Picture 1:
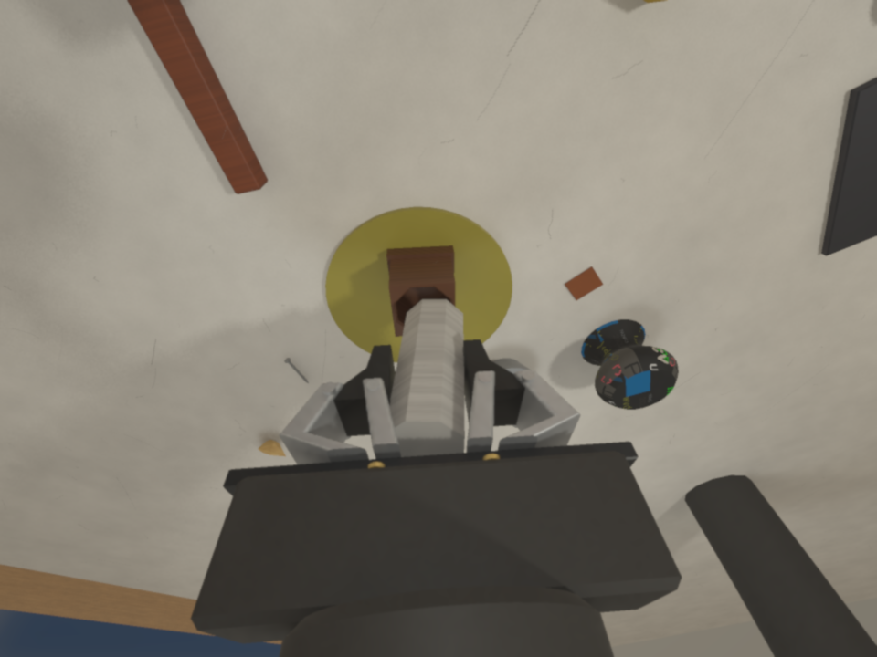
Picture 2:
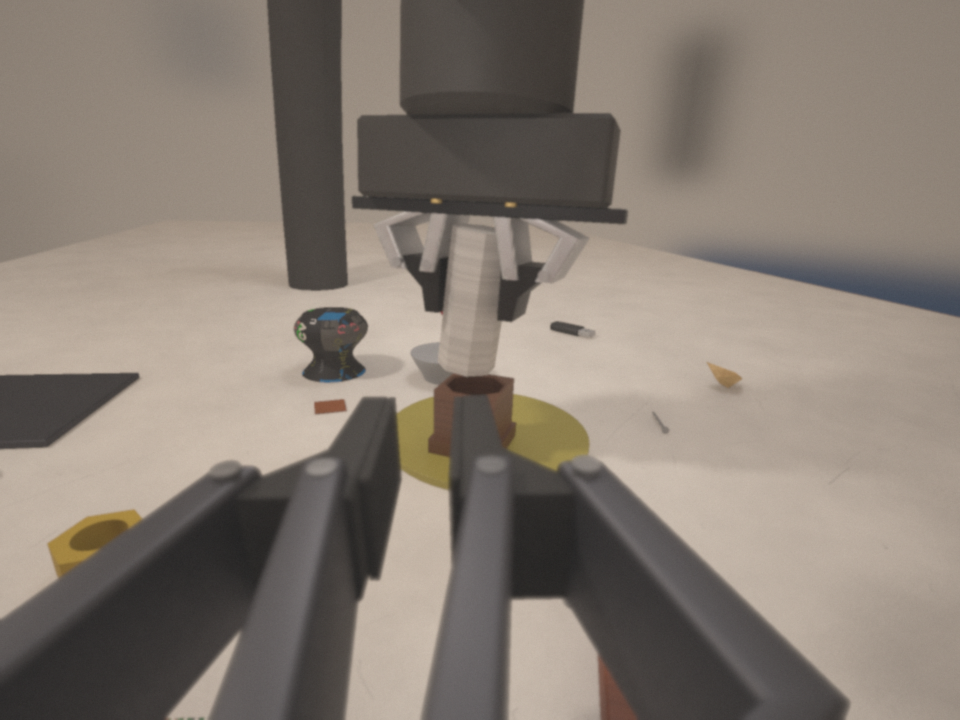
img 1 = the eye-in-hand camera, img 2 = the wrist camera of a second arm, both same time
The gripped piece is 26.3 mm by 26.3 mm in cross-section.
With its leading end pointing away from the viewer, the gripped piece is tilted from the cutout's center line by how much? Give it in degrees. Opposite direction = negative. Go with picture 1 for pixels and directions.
1

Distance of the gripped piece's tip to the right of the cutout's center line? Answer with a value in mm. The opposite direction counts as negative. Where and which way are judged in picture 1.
5.2

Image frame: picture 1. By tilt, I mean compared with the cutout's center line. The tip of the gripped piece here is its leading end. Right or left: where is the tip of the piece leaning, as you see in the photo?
right

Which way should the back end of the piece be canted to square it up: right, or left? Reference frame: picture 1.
It should be canted right.
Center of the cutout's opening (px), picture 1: (423, 311)
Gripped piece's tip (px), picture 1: (435, 322)
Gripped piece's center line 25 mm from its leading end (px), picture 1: (432, 359)
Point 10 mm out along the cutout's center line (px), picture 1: (424, 323)
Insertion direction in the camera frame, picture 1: [-0.06, -0.64, 0.77]
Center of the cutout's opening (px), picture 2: (475, 383)
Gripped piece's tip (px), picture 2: (466, 364)
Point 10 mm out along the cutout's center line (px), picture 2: (476, 364)
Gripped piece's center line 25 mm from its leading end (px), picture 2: (472, 316)
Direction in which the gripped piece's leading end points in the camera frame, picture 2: [-0.13, 0.92, 0.37]
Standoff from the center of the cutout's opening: 9.3 mm
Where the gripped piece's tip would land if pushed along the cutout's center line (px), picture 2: (465, 381)
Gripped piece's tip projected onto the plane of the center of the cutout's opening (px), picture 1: (434, 310)

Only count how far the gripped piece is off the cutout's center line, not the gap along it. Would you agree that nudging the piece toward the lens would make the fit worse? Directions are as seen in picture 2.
No
